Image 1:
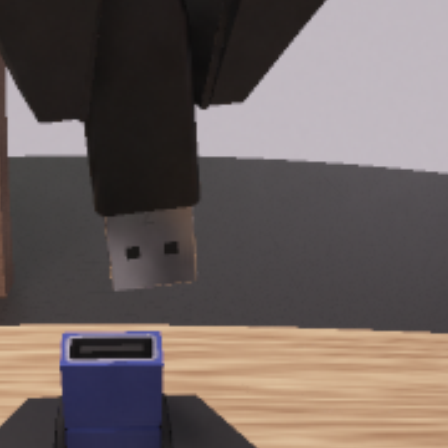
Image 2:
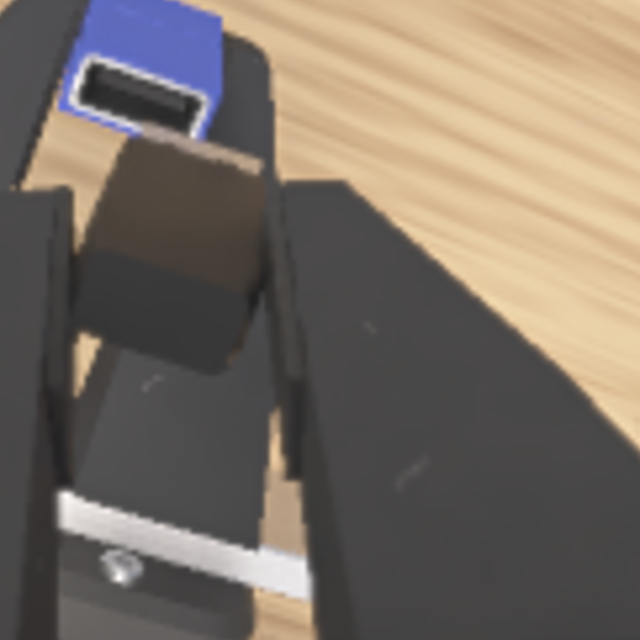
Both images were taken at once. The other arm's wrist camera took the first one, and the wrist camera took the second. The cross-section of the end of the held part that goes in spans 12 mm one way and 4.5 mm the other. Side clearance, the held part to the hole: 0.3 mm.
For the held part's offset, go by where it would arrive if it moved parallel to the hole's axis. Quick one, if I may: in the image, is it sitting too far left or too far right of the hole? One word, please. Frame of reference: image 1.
right

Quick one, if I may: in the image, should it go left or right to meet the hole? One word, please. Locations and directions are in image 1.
left

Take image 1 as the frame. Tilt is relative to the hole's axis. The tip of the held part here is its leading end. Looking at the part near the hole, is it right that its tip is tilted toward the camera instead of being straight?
Yes

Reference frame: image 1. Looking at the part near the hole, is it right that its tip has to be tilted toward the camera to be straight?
No

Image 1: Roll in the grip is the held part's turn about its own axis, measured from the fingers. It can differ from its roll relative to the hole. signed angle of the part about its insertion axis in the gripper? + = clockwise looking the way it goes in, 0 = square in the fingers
+19°

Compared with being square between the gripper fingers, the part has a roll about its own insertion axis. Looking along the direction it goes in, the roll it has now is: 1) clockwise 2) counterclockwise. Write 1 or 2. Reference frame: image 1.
1

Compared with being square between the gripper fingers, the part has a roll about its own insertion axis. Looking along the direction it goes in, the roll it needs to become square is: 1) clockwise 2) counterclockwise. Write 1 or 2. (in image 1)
2

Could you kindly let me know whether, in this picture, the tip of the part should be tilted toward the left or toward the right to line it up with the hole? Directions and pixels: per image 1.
The tip should be tilted toward the left.

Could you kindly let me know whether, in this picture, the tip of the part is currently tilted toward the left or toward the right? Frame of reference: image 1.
The tip is tilted toward the right.

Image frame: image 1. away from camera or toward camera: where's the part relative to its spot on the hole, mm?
away from camera, 1 mm

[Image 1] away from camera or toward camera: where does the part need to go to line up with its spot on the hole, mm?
toward camera, 1 mm

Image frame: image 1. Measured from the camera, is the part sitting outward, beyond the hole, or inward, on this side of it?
Outward
